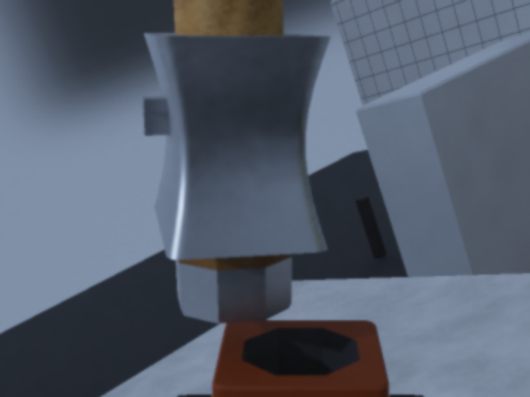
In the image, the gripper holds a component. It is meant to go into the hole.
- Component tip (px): (234,304)
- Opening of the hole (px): (300,350)
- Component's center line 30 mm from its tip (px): (228,75)
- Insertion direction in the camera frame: [0.00, 0.92, 0.39]
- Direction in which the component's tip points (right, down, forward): [-0.01, 0.93, 0.35]
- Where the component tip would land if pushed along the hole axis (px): (235,338)

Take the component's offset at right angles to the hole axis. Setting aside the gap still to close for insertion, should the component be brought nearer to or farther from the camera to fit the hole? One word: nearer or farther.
nearer

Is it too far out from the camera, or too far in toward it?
Too far out from the camera, 4.4 mm.

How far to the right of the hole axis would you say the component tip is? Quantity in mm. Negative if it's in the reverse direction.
-8.9

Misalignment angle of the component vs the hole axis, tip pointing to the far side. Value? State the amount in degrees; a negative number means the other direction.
-2.0
